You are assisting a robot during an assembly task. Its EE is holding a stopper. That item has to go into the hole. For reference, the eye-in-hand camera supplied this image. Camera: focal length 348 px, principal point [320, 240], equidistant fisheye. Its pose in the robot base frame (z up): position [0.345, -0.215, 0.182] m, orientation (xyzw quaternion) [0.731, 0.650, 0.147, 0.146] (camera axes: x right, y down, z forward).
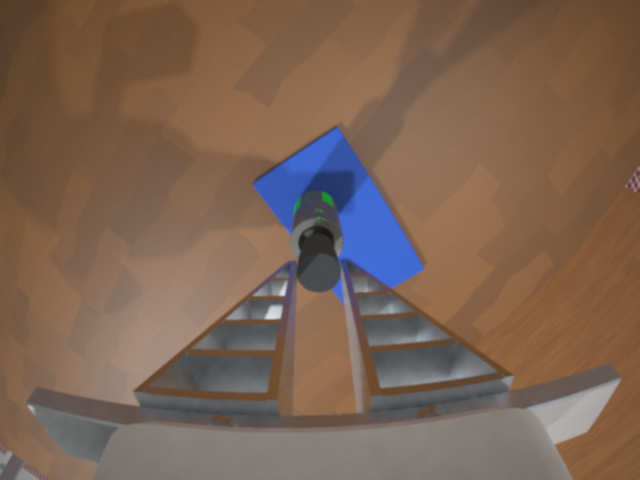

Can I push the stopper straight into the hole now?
Yes. It's lined up and straight, so push it straight in.

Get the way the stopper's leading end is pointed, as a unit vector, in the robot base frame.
[0.00, -0.01, -1.00]

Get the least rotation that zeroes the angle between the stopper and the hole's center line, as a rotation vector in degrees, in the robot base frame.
[0, 0, 0]

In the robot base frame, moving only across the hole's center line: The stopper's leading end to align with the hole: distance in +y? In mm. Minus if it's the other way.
-0.2

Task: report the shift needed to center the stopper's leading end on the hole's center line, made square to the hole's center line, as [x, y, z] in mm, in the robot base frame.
[-0.1, -0.2, 0.0]
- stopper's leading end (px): [317, 247]
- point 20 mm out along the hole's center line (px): [317, 265]
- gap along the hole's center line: 3.8 mm
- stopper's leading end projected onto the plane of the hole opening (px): [317, 243]
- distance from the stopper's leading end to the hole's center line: 0.2 mm
